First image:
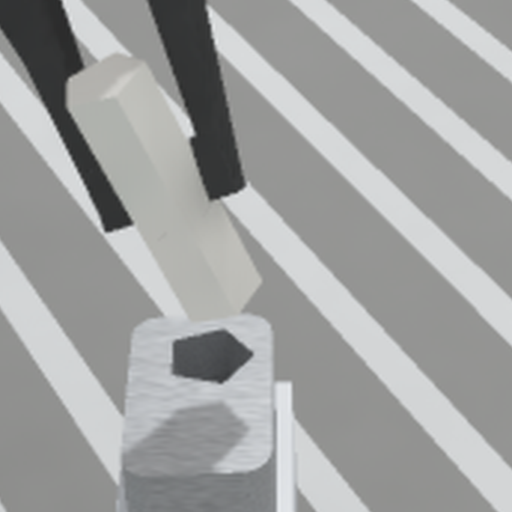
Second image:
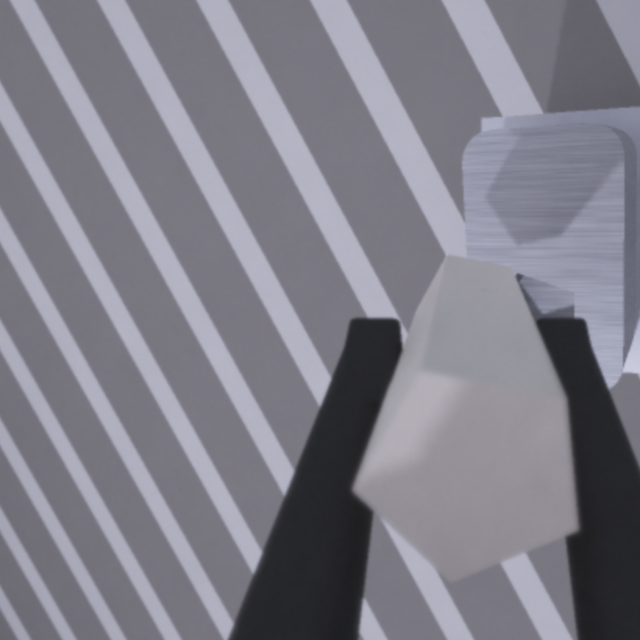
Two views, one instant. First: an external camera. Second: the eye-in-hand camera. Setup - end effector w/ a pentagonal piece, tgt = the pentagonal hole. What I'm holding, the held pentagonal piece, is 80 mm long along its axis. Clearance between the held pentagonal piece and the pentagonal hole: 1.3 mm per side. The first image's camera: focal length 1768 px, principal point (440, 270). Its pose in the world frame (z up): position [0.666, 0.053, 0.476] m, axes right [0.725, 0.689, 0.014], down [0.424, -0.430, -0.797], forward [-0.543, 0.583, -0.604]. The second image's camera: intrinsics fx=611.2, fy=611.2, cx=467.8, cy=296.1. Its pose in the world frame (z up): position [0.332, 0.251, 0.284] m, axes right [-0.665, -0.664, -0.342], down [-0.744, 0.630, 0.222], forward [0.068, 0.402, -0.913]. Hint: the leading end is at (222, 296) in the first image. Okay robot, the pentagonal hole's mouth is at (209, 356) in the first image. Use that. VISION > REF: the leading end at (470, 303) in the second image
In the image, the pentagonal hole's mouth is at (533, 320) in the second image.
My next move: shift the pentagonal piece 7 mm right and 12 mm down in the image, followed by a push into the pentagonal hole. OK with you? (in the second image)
Not yet. Swing the pentagonal piece's tail end 20° left, pivoting on its leading end. Twist it 4° clockwise, as seen from its tail end. Then make that move, and slide it straight in.
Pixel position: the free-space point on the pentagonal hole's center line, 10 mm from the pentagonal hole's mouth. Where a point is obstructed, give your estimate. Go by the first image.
(207, 331)
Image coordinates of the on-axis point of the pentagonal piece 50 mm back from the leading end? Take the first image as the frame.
(150, 165)
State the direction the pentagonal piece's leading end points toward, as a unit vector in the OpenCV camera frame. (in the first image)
[0.33, 0.73, 0.60]
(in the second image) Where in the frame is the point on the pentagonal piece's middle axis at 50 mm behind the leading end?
(471, 377)
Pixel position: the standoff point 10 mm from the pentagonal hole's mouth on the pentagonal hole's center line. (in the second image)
(524, 330)
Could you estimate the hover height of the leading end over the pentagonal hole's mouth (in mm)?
33 mm
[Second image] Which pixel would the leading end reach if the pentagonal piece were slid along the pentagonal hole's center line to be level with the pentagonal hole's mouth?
(510, 276)
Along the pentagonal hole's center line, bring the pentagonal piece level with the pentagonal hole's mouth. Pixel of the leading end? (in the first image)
(229, 381)
